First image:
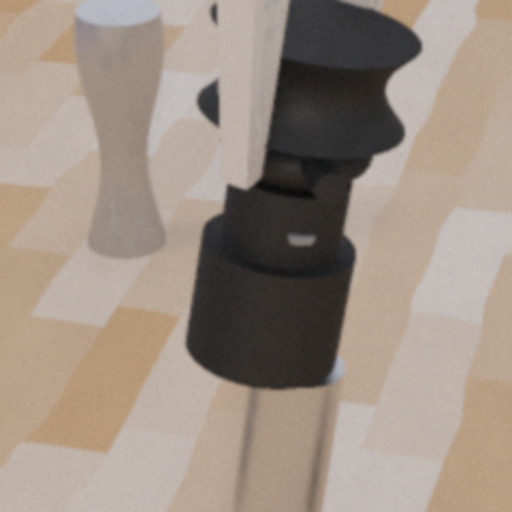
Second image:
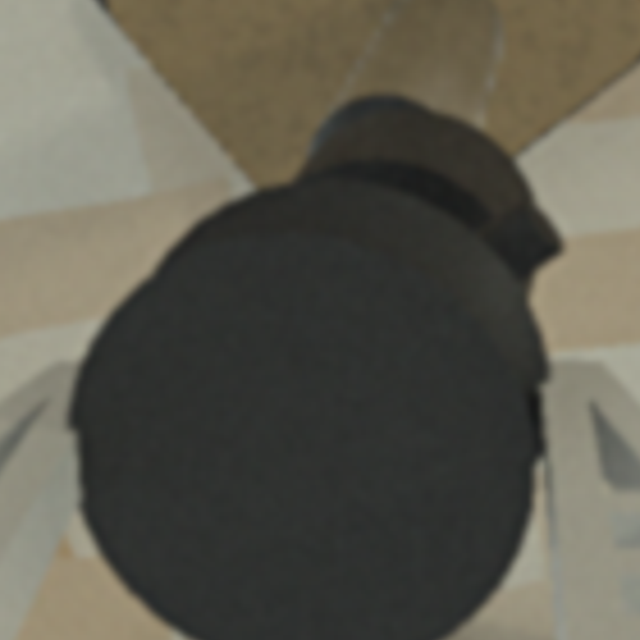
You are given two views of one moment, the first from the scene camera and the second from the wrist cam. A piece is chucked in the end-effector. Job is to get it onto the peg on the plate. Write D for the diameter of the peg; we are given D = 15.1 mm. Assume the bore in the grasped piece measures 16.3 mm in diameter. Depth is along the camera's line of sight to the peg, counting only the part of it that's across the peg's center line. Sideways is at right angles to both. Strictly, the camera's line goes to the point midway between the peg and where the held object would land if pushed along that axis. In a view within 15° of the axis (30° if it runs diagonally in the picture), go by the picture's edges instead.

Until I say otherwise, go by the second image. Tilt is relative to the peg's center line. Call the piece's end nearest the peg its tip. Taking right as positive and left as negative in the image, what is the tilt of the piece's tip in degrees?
2°
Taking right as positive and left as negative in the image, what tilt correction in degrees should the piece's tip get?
-2°
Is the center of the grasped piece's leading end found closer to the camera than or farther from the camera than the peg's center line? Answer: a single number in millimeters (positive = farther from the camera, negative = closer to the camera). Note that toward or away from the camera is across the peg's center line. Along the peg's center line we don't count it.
4.3
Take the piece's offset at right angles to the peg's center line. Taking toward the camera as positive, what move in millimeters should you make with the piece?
4.3 mm
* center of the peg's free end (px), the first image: [298, 363]
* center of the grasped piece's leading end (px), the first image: [260, 352]
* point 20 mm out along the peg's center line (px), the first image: [314, 253]
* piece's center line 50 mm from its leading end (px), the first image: [311, 61]
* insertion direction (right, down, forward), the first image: [-0.16, 0.89, 0.42]
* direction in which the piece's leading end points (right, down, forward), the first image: [-0.19, 0.90, 0.39]
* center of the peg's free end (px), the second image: [385, 172]
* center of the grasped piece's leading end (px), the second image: [413, 234]
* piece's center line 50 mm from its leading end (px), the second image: [314, 433]
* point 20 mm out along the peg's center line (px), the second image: [358, 234]
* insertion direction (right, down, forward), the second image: [0.07, -0.34, 0.94]
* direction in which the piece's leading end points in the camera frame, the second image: [0.11, -0.32, 0.94]
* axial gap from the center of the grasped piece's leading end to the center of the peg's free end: 1.4 mm
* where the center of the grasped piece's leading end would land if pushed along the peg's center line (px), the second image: [415, 229]
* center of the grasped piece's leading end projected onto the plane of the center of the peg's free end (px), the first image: [259, 359]
